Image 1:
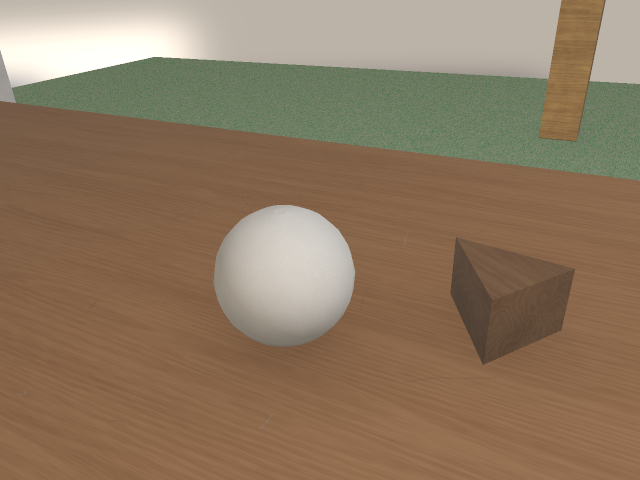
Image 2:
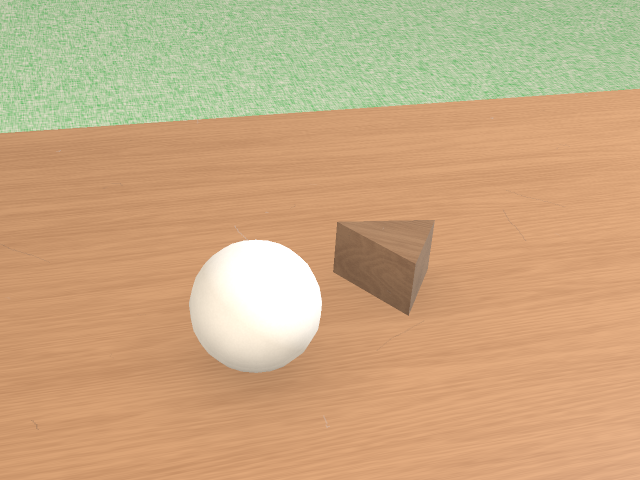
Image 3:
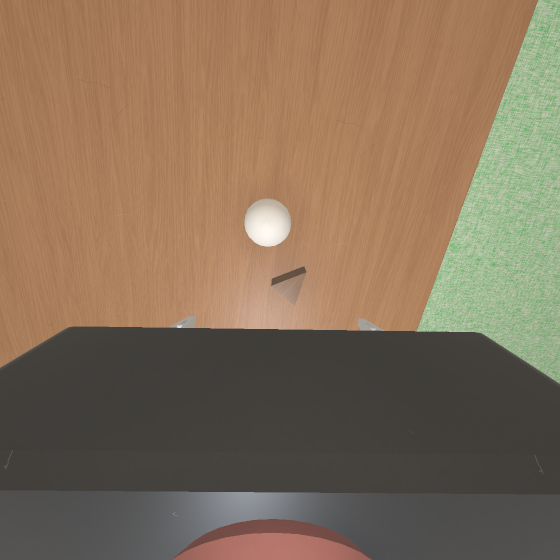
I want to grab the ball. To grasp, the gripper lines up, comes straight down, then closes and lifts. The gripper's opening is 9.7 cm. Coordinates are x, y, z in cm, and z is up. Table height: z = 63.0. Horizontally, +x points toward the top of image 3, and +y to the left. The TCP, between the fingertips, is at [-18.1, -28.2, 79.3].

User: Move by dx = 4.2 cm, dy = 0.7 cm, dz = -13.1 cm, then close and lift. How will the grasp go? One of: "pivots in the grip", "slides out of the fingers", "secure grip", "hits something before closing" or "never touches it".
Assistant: secure grip

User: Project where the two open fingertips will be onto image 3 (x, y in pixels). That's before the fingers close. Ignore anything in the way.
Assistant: [226, 225] and [316, 227]

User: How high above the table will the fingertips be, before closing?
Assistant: 3.2 cm
